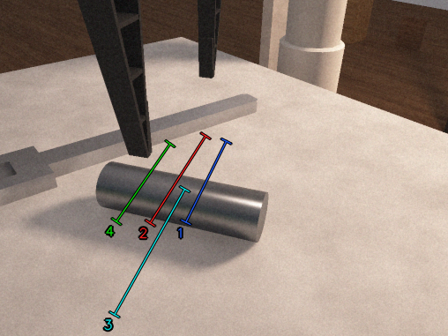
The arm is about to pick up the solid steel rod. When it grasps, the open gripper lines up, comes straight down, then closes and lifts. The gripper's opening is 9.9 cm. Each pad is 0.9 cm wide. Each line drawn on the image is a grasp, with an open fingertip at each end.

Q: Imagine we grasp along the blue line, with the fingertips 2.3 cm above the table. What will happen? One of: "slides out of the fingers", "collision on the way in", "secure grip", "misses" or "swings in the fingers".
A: slides out of the fingers
